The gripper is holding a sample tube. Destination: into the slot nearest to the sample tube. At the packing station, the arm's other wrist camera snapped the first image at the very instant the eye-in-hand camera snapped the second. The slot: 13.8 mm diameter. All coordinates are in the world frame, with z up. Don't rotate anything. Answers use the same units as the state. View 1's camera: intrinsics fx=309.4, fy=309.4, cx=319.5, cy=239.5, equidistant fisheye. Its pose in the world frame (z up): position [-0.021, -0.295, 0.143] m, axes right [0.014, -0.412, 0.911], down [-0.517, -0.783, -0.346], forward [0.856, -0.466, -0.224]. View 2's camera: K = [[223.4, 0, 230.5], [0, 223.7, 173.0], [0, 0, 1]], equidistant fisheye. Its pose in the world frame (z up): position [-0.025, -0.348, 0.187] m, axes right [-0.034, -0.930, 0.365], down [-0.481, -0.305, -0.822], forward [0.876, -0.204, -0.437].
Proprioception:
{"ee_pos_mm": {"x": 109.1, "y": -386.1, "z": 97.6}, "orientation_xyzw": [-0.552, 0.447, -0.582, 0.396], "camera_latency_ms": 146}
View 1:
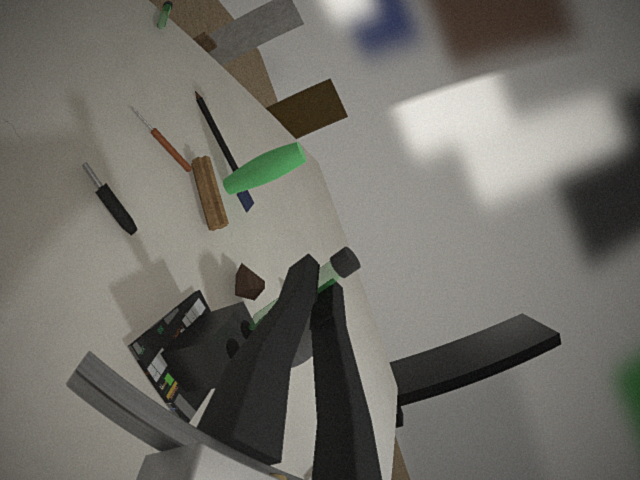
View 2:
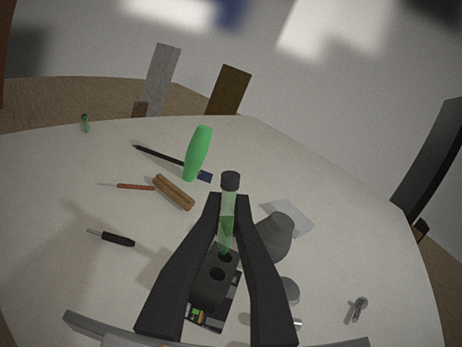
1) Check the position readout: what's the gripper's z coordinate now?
97.6 mm
